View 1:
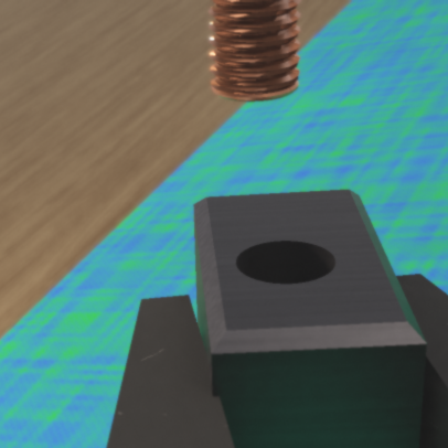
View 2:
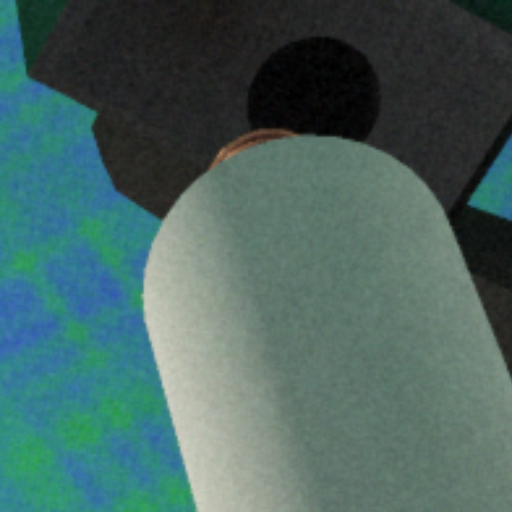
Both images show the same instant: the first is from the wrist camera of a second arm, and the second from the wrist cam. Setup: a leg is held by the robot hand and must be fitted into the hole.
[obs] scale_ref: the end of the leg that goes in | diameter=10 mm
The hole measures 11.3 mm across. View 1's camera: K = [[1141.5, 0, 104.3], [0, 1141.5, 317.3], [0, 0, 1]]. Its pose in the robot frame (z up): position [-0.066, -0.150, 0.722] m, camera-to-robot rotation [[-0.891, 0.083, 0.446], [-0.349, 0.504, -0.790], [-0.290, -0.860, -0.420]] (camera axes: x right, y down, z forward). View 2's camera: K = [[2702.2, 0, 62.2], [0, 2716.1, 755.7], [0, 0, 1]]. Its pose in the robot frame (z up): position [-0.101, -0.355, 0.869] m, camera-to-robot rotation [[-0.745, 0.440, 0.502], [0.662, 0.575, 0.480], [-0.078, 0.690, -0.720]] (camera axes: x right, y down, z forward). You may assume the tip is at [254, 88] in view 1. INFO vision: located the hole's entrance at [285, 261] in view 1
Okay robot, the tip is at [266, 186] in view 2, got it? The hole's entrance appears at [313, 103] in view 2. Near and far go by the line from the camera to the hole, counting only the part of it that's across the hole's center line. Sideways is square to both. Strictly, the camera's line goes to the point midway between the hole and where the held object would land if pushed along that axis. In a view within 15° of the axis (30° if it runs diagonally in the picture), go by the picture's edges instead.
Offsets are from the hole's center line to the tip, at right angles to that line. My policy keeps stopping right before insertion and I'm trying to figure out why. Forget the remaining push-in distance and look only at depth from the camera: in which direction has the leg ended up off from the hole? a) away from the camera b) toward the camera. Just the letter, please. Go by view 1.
a
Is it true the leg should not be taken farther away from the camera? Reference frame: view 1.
Yes
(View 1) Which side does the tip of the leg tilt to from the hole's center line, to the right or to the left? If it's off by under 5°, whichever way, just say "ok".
ok
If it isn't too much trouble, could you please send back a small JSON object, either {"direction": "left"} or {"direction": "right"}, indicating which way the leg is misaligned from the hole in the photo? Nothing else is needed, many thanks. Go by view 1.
{"direction": "left"}
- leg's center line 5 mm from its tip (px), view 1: [254, 44]
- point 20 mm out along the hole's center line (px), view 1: [286, 91]
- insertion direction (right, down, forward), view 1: [0.07, 0.88, 0.48]
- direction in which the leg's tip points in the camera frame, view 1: [0.07, 0.88, 0.48]
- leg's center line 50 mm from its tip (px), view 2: [367, 487]
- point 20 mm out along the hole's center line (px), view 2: [350, 193]
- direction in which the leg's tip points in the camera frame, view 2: [-0.06, -0.55, 0.83]
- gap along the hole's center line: 0.0187 m
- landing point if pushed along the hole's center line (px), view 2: [238, 102]
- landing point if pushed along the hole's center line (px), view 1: [255, 242]
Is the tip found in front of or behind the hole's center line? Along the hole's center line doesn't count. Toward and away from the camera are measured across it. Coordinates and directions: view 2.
in front
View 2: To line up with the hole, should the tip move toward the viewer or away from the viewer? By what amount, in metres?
away, 0.0025 m
